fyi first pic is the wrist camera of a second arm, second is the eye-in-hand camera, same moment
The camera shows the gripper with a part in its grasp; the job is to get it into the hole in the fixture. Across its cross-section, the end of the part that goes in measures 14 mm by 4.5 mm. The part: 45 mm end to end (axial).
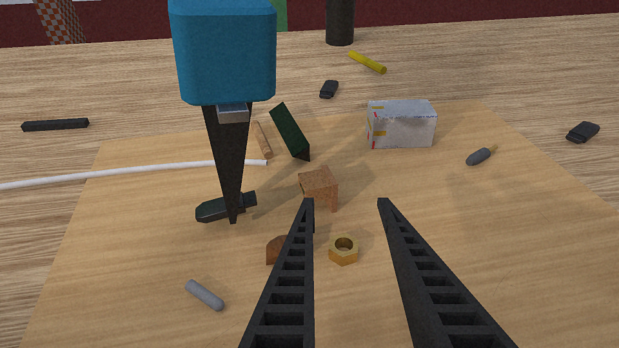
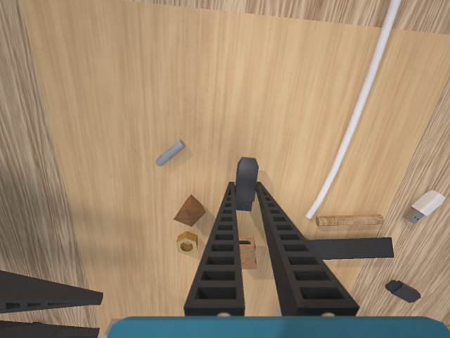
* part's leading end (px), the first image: (256, 198)
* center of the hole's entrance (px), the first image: (302, 188)
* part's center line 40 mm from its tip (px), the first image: (202, 213)
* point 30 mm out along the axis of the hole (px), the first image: (262, 196)
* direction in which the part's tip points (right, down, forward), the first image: [0.96, -0.27, 0.04]
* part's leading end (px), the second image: (242, 209)
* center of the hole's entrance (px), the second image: (243, 242)
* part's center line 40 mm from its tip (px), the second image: (248, 163)
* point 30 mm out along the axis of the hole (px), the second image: (244, 214)
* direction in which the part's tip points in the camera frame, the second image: [-0.09, 0.97, 0.21]
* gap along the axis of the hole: 35 mm
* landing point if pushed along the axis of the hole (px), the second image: (241, 242)
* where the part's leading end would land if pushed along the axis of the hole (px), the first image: (302, 188)
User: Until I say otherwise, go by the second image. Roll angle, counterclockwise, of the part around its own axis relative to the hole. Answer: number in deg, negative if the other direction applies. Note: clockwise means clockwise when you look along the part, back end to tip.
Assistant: -1
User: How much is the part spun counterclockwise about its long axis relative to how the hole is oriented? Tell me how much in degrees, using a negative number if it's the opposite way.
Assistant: -1
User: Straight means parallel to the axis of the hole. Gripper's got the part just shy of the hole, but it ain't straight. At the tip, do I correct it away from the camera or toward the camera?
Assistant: Away
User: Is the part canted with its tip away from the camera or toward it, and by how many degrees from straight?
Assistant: Tip toward the camera, 11°
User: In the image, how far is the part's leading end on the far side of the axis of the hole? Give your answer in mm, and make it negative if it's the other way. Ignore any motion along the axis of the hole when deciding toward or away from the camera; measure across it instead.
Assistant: -1
